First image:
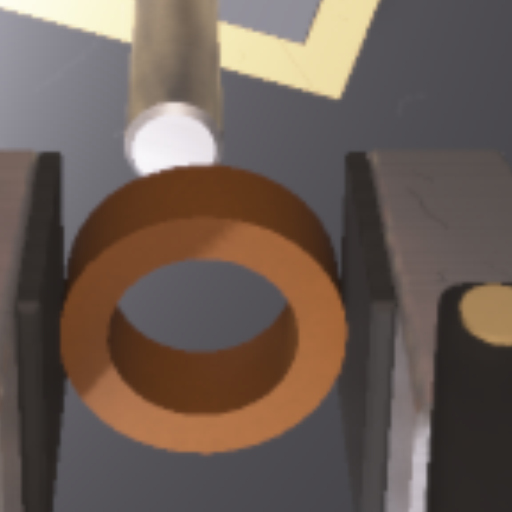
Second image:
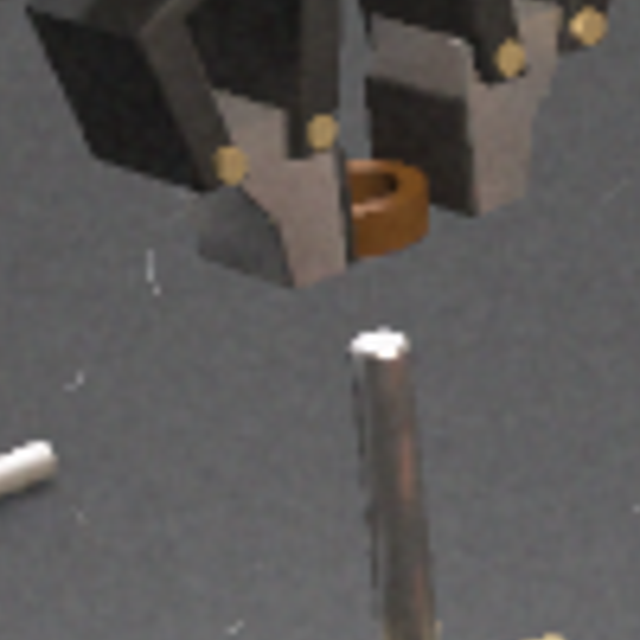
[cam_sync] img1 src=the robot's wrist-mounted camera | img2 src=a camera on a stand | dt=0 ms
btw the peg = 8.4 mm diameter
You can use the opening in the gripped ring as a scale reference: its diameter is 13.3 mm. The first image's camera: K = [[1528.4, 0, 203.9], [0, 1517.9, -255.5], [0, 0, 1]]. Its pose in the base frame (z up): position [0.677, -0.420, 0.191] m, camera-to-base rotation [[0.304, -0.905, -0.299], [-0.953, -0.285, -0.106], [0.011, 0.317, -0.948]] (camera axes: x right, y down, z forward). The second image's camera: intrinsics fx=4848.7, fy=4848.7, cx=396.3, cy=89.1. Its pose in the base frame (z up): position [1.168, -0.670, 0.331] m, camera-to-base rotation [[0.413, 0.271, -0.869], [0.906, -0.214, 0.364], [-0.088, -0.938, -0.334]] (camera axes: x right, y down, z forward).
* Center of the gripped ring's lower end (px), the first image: [202, 277]
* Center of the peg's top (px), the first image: [173, 150]
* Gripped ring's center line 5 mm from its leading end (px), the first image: [202, 323]
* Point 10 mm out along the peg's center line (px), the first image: [172, 223]
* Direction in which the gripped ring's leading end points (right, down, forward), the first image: [-0.01, -0.32, 0.95]
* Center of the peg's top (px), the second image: [379, 341]
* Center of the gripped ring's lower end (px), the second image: [355, 233]
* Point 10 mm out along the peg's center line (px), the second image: [372, 272]
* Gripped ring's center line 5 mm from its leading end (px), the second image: [352, 198]
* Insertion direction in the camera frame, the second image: [0.09, 0.94, 0.33]
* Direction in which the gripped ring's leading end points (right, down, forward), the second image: [0.09, 0.94, 0.34]
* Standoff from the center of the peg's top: 16 mm
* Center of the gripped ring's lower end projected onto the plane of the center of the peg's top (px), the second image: [366, 346]
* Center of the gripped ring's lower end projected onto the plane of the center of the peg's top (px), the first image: [200, 151]
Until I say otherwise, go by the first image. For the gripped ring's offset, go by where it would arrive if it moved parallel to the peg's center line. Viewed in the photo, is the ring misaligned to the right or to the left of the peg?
Right
